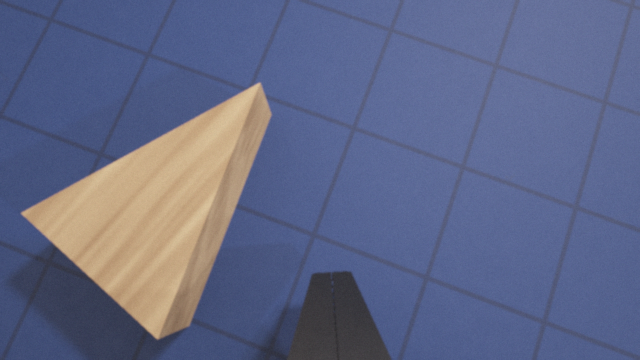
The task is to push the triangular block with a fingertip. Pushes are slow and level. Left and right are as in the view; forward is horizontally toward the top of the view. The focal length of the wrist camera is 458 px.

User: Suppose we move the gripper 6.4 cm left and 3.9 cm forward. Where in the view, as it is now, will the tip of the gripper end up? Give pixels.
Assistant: (132, 153)

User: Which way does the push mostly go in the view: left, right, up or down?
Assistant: left

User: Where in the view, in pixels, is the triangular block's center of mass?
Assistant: (165, 213)

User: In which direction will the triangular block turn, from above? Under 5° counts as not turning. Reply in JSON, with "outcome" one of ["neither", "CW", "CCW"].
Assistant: {"outcome": "CCW"}
